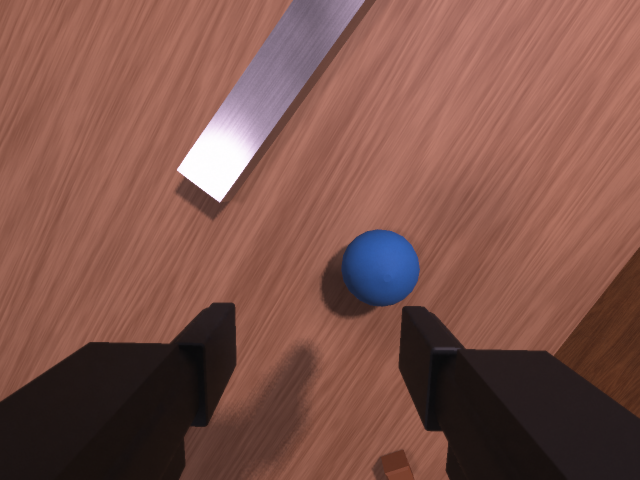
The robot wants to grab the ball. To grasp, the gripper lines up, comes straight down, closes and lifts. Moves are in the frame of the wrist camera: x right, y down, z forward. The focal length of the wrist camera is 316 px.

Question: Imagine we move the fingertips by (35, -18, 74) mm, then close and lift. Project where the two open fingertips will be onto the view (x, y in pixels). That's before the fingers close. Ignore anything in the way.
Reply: (323, 270) and (426, 272)

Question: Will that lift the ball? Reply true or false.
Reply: true

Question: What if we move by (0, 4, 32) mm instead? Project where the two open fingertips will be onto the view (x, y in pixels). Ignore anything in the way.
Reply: (253, 322) and (383, 325)
